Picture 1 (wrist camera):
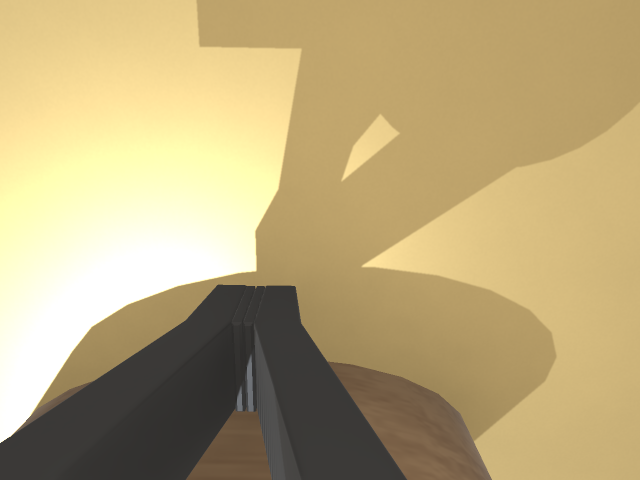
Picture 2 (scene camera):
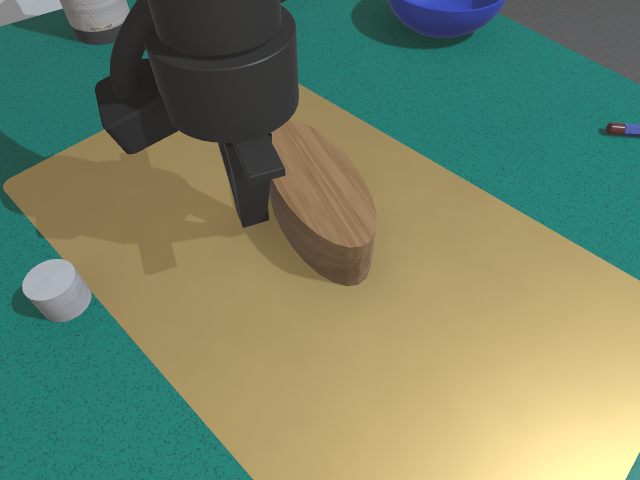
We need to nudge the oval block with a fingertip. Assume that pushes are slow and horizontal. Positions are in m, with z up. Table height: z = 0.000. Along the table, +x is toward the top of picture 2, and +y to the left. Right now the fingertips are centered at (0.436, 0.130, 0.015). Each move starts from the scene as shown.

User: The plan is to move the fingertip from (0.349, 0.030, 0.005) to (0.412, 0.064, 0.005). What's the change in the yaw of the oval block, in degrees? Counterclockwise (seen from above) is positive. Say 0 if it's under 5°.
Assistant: 0

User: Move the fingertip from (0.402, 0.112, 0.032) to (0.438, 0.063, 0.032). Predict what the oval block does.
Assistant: It slides, and turns counterclockwise by about 30° (seen from above).

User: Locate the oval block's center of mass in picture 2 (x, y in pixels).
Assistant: (316, 198)

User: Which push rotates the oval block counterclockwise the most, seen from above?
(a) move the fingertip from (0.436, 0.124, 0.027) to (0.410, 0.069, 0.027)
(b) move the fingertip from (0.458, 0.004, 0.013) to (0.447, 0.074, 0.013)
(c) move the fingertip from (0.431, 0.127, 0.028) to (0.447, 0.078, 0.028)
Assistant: (a)

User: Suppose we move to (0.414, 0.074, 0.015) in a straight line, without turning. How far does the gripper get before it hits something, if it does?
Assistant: About 0.012 m

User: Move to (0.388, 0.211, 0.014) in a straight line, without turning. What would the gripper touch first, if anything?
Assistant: Nothing

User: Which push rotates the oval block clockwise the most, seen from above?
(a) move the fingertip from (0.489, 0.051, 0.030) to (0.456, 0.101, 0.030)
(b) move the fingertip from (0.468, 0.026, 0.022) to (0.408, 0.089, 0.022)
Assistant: (b)

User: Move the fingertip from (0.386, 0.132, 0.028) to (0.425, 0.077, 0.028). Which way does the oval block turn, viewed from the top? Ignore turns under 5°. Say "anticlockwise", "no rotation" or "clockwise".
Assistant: anticlockwise

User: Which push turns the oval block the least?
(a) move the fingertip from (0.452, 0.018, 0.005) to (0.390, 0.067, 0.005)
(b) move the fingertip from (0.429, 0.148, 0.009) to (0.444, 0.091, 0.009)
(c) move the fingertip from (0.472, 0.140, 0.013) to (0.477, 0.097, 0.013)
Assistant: (b)

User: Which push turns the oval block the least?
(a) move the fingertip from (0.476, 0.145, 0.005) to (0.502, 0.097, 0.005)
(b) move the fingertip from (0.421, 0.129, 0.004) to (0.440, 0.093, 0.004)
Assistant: (b)

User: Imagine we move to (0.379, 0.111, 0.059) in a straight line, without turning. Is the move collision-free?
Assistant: Yes.
